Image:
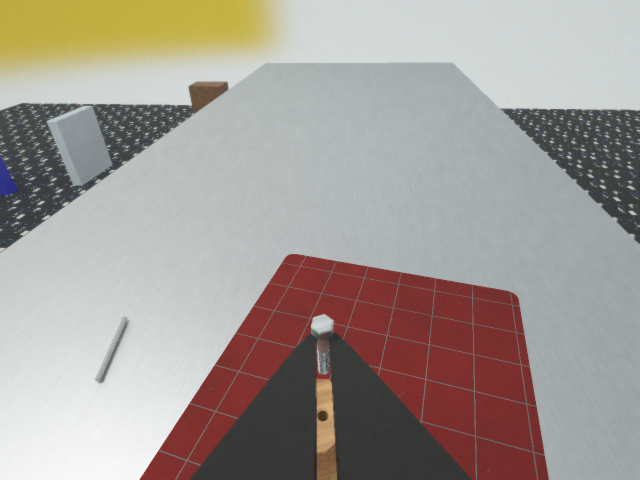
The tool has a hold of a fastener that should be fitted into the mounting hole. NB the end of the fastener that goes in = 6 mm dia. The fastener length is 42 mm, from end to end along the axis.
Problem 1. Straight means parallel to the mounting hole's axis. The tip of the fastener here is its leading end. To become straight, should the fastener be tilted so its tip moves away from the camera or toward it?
It should be tilted so its tip moves toward the camera.
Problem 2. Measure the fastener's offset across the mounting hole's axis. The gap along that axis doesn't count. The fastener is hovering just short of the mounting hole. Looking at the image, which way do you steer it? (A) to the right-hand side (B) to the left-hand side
B
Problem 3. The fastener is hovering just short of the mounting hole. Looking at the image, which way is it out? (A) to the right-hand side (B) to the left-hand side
A
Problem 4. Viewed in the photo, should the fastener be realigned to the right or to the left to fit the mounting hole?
Left
